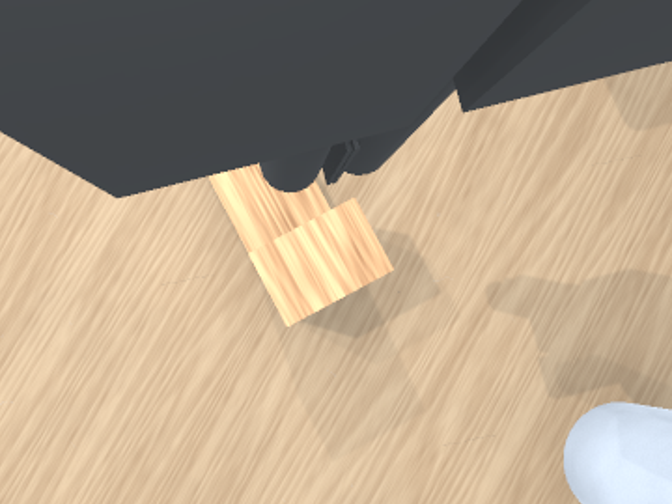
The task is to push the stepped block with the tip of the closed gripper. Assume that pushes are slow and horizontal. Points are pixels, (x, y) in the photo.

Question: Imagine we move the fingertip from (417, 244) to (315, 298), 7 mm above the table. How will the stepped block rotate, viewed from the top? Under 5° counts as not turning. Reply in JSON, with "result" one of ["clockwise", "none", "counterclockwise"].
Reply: {"result": "clockwise"}
